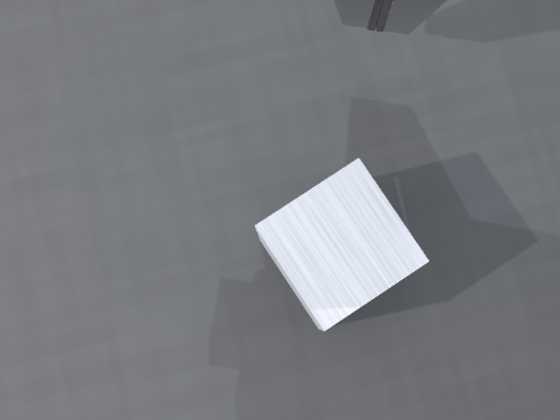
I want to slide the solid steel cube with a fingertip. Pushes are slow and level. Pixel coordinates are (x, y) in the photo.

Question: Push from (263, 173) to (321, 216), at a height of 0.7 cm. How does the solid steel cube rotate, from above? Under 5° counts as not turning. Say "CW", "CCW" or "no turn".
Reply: CW
